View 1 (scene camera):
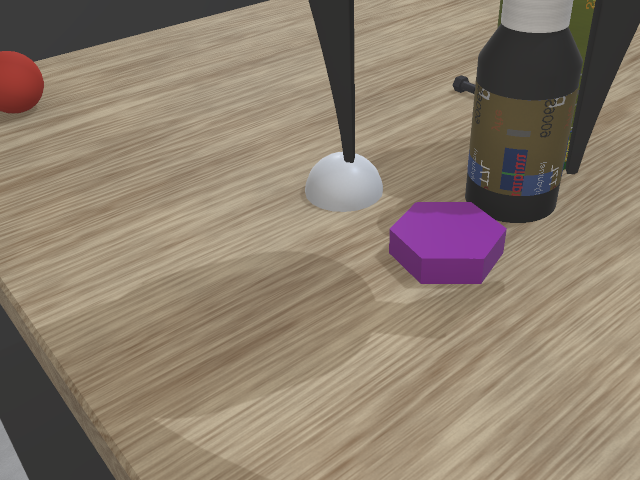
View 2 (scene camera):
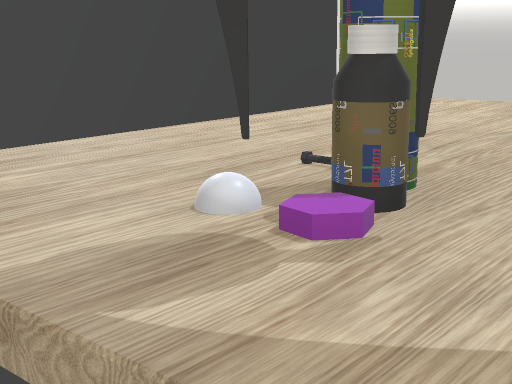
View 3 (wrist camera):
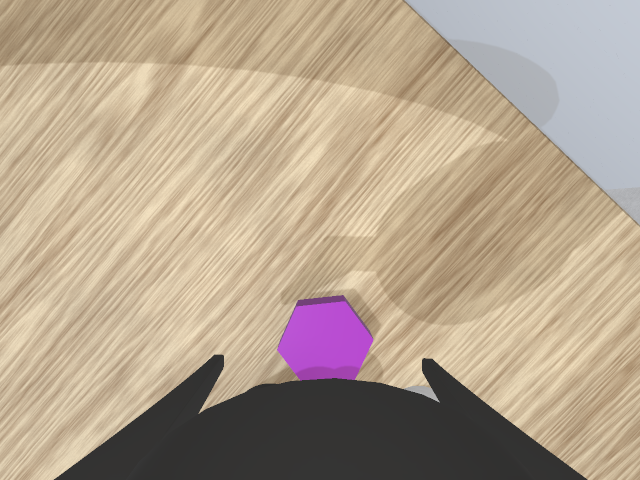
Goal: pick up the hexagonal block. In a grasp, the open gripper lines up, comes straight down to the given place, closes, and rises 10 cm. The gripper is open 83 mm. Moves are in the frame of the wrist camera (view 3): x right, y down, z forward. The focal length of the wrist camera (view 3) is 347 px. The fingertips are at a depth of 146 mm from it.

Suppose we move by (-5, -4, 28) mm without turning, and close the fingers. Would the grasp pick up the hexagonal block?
No.
